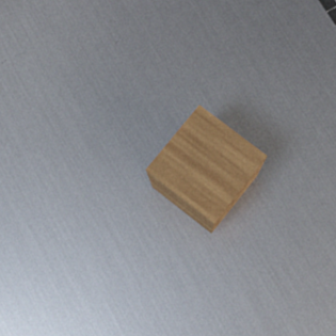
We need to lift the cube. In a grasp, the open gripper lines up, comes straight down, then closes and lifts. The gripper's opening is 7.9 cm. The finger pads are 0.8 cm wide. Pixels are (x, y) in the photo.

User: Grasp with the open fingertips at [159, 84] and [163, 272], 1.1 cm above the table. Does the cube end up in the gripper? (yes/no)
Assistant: no
